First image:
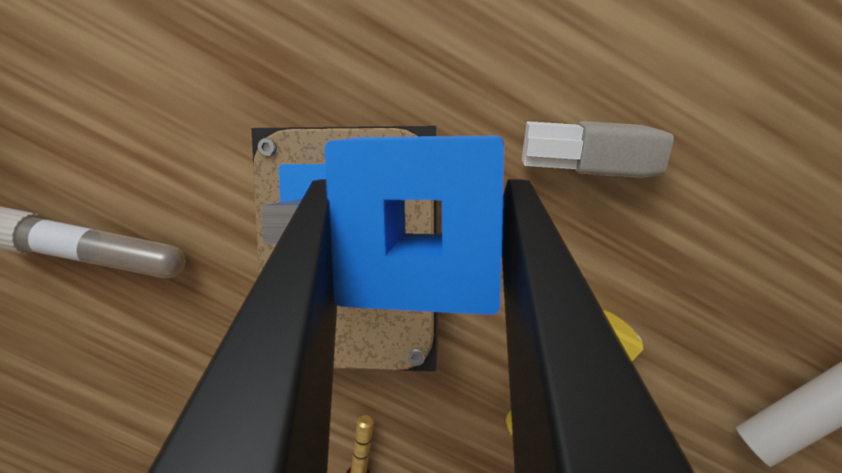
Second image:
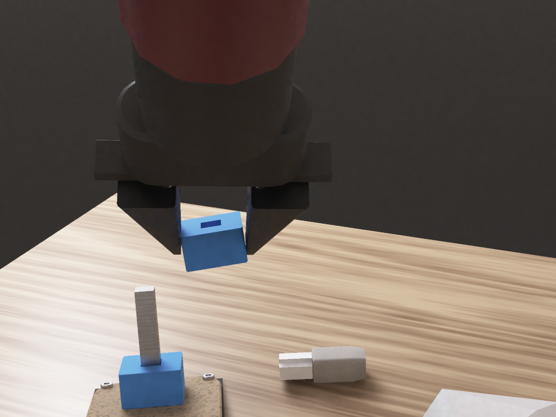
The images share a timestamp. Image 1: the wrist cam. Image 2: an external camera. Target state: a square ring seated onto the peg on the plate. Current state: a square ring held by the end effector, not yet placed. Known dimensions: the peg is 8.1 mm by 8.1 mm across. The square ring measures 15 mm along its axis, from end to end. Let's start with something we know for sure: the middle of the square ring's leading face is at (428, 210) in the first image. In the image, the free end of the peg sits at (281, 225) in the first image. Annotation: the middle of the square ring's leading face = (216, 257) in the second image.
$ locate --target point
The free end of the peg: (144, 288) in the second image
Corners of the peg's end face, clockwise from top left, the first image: (261, 205), (299, 205), (301, 244), (263, 244)
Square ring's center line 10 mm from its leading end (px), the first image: (419, 221)
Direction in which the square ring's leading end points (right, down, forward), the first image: [0.17, -0.24, 0.96]
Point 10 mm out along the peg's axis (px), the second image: (142, 266)
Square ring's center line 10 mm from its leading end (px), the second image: (212, 235)
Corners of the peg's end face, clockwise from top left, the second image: (135, 287), (154, 285), (153, 290), (134, 292)
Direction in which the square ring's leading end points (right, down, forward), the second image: [0.15, 0.95, 0.27]
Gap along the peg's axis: 10.1 mm
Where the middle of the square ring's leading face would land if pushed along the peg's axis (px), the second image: (218, 280)
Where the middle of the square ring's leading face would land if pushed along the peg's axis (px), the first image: (432, 206)

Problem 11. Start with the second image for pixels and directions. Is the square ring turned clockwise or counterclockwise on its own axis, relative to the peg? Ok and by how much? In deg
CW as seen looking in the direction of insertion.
0.0°

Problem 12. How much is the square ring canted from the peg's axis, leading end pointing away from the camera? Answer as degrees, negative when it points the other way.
5.4

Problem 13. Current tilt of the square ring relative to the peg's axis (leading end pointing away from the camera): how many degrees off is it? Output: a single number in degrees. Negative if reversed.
5.4

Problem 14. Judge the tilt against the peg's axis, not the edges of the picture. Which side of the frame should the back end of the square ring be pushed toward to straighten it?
Right

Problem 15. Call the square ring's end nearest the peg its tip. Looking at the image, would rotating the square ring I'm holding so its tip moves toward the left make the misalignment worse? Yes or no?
No

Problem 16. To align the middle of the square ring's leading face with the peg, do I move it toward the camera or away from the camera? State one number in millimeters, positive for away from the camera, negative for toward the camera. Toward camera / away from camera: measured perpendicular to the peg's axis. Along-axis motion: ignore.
-2.6

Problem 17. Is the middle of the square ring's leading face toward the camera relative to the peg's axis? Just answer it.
No

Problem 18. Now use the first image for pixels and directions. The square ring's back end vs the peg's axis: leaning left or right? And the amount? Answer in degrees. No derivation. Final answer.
5.0° left

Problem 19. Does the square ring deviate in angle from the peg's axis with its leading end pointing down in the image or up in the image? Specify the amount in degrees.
5.6° up
